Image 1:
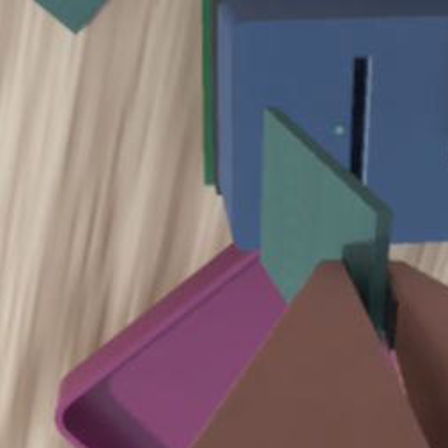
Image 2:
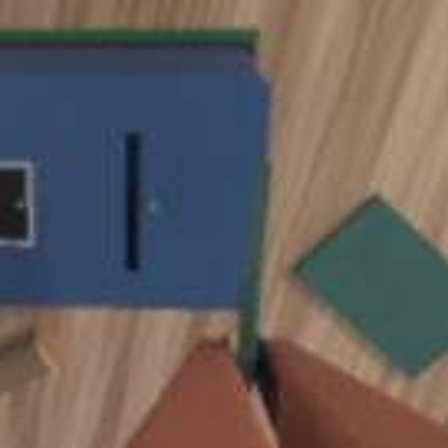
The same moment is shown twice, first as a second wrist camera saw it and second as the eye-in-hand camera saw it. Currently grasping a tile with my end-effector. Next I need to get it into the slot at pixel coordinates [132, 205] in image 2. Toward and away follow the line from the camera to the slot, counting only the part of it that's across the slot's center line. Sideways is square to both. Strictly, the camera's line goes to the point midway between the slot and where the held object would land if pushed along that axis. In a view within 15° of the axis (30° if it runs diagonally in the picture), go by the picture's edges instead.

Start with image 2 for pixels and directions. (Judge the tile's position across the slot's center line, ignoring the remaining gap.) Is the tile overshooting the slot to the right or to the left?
right

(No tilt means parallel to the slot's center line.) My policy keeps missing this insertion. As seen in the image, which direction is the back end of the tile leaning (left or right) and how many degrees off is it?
Left, 9 degrees

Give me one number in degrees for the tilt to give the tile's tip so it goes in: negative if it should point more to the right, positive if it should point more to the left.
+9°

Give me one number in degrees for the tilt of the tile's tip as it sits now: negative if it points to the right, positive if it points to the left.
-9°
